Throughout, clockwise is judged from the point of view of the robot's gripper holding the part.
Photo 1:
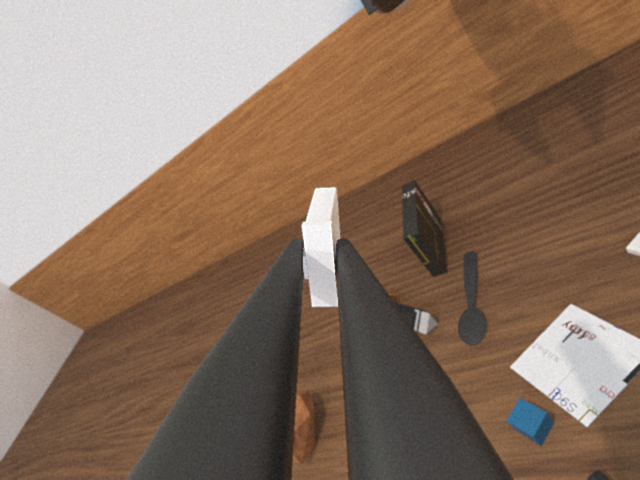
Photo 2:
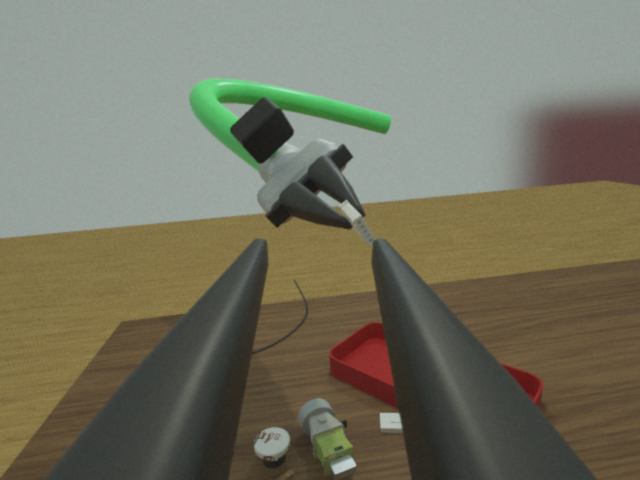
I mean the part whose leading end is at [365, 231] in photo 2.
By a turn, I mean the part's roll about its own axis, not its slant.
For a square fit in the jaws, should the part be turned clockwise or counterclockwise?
Clockwise
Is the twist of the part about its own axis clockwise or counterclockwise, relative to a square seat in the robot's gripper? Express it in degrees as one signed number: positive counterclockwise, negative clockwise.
5
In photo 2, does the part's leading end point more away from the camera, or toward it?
Toward
